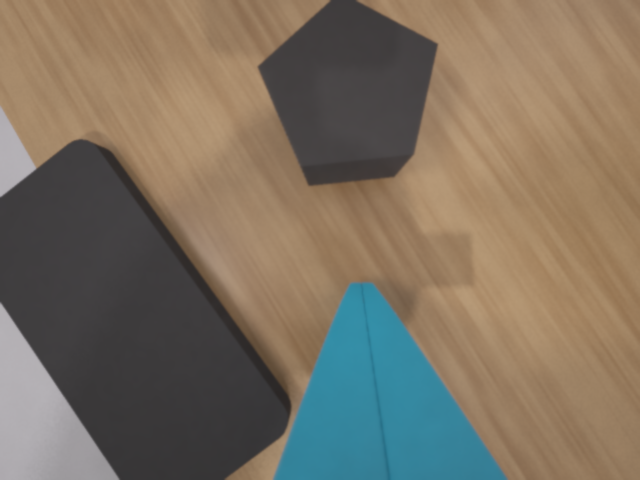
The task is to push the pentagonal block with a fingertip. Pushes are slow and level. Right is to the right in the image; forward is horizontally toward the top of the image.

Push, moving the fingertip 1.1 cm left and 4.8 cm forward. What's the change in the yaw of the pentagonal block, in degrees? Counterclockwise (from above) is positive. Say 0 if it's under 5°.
-8
